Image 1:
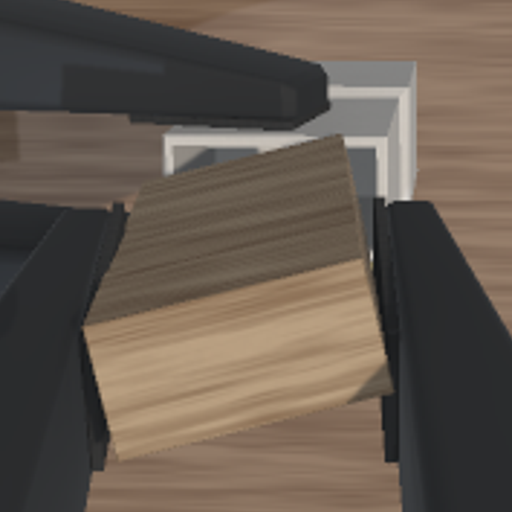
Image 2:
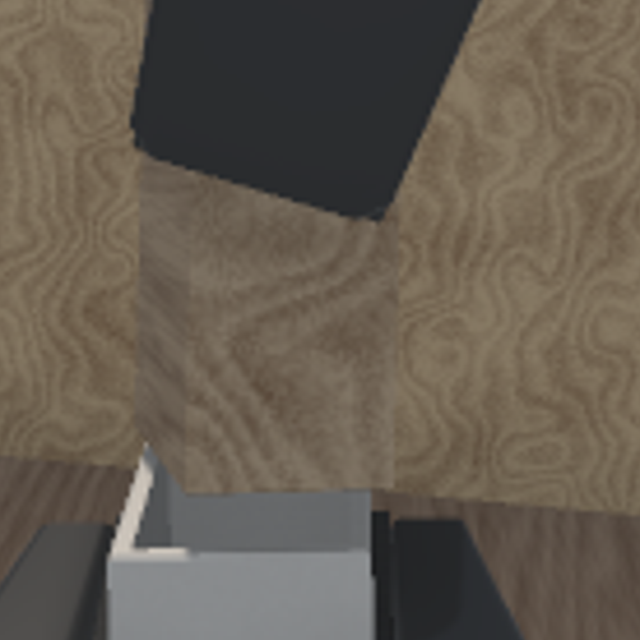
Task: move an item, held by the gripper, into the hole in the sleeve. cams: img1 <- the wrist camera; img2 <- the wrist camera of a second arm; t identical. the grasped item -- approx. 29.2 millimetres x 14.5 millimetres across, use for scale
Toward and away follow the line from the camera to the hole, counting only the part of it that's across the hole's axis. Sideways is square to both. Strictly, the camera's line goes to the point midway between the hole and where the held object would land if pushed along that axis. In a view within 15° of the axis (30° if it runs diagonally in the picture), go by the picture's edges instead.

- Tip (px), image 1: [255, 205]
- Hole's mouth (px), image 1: [274, 198]
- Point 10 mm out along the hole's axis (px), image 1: [263, 217]
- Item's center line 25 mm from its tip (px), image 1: [249, 263]
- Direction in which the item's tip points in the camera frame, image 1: [-0.05, -0.08, 1.00]
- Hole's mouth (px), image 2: [251, 480]
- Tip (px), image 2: [253, 456]
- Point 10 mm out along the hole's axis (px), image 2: [249, 353]
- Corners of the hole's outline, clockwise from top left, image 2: [168, 425], [351, 422], [350, 545], [130, 549]
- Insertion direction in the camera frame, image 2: [0.00, 0.99, 0.13]
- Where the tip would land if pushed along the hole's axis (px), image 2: [254, 490]
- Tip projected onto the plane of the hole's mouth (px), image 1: [258, 200]
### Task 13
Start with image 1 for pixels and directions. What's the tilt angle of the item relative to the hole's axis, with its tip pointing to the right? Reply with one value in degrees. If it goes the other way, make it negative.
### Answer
-8
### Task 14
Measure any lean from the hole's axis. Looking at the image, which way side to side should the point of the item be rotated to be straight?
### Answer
Right
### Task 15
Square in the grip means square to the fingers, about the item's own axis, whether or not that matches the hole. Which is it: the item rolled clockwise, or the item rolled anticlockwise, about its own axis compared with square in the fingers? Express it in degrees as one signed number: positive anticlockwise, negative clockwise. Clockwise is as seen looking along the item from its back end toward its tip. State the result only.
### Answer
13
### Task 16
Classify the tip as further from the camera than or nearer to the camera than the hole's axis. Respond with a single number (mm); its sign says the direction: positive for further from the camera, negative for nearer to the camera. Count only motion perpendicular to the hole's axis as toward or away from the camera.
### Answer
2
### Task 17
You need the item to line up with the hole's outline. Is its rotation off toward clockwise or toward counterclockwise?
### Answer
It's off toward counterclockwise.
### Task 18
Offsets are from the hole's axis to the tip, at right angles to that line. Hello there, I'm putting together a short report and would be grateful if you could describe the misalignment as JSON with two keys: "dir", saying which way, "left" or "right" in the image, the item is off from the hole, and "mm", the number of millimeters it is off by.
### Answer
{"dir": "left", "mm": 2}
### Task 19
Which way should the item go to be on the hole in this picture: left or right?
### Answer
right
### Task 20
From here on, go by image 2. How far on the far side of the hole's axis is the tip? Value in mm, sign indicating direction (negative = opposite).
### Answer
-2
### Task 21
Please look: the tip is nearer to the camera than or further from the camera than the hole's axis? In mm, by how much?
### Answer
2 mm nearer
